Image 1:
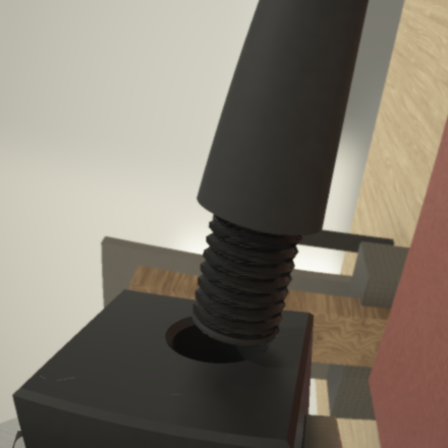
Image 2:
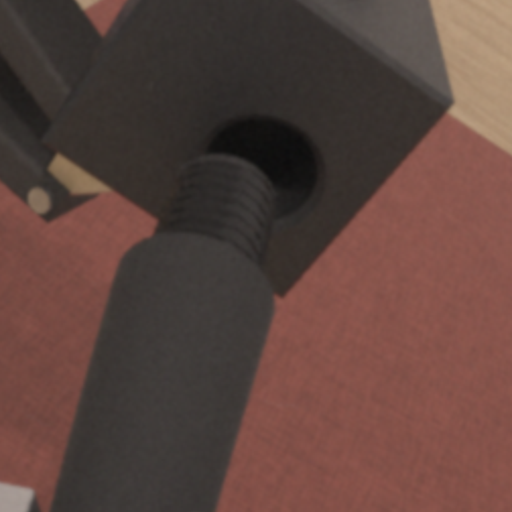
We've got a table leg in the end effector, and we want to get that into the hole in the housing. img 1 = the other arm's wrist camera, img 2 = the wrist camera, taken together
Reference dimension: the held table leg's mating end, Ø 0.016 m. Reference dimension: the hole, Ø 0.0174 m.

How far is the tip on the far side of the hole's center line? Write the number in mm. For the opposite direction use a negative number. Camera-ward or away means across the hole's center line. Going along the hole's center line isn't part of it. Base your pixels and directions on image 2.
2.0
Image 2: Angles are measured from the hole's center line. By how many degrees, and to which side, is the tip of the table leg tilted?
4.1° to the right
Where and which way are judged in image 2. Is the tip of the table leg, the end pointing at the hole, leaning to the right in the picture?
Yes
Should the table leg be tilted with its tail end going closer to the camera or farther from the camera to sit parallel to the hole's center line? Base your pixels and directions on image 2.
closer
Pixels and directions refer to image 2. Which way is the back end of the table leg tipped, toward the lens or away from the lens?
Away from the lens
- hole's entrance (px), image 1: (218, 336)
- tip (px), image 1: (234, 324)
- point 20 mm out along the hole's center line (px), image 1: (218, 234)
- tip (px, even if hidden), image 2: (224, 195)
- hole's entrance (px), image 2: (259, 175)
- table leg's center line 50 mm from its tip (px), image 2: (144, 467)
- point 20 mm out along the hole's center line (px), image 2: (249, 246)
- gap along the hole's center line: 4.4 mm
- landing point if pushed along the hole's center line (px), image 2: (227, 181)
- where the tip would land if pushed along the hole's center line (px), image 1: (234, 346)
